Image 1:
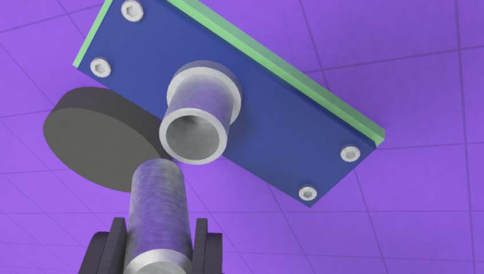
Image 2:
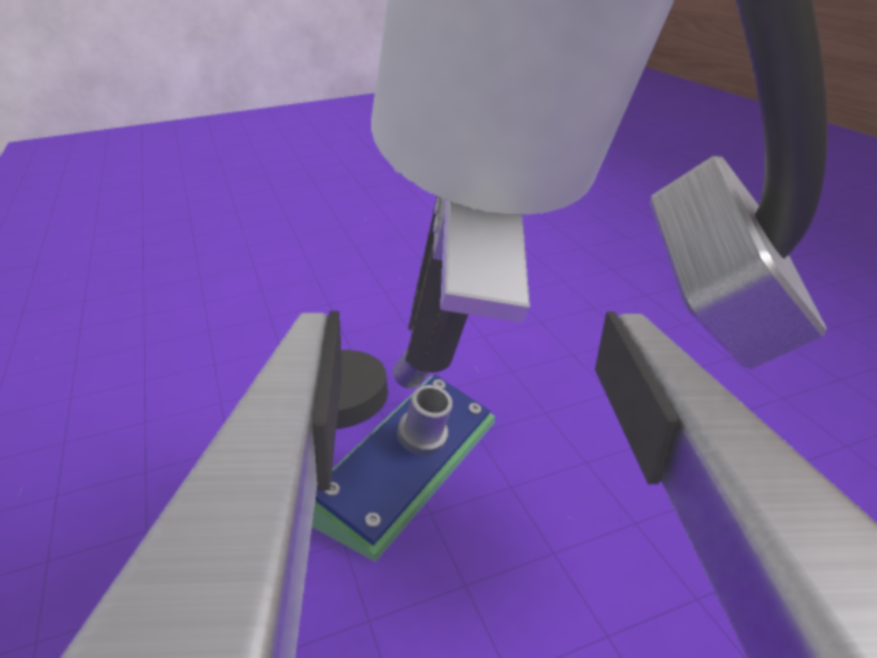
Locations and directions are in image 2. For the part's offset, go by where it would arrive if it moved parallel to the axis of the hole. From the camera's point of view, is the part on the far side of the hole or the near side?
The far side
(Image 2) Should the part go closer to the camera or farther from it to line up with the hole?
Closer
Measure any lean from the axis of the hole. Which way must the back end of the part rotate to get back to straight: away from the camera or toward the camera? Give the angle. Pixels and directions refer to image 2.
Away from the camera, 12.4°
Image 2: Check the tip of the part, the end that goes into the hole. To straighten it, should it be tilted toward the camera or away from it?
Toward the camera
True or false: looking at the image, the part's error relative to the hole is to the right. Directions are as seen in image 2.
False
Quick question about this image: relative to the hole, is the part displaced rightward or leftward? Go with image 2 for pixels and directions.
It's displaced leftward.
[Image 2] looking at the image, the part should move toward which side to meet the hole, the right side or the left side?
the right side
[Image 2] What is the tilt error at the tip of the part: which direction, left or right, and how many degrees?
Left, 12.9°
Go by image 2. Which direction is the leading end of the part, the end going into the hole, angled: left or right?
left
